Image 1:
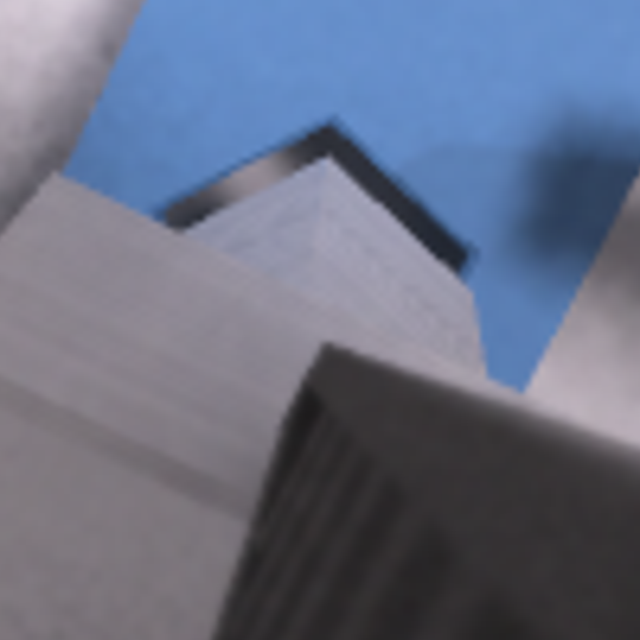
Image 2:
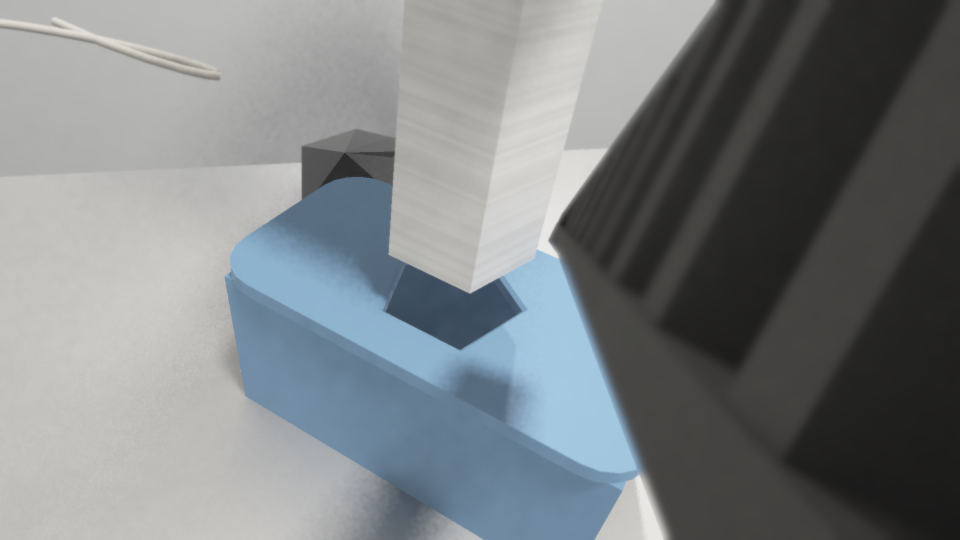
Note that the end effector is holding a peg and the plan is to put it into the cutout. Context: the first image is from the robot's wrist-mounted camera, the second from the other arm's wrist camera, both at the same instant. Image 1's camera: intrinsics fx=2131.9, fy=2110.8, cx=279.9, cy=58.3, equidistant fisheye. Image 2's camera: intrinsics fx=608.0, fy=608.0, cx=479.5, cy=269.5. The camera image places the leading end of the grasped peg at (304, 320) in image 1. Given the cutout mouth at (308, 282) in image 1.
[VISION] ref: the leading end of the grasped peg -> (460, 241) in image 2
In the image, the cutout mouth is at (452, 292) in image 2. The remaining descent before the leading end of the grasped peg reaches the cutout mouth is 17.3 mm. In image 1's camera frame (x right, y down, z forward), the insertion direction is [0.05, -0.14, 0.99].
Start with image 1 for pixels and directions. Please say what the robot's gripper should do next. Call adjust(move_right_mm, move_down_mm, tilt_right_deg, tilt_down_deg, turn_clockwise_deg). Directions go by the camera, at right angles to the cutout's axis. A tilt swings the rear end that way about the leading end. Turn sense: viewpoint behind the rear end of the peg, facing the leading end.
adjust(-0.1, 0.1, 0, 0, 0)

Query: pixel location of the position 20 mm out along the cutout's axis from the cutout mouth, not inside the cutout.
(302, 327)

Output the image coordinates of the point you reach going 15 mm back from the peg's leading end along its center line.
(298, 357)

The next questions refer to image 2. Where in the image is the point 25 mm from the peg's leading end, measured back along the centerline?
(474, 151)

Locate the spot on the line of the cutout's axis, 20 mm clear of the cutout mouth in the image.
(461, 232)

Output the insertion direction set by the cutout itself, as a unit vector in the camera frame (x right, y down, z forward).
[-0.14, 0.75, 0.65]

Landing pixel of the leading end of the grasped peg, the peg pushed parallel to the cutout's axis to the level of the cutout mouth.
(452, 292)

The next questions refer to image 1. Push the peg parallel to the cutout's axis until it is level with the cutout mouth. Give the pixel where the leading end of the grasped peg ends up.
(309, 282)
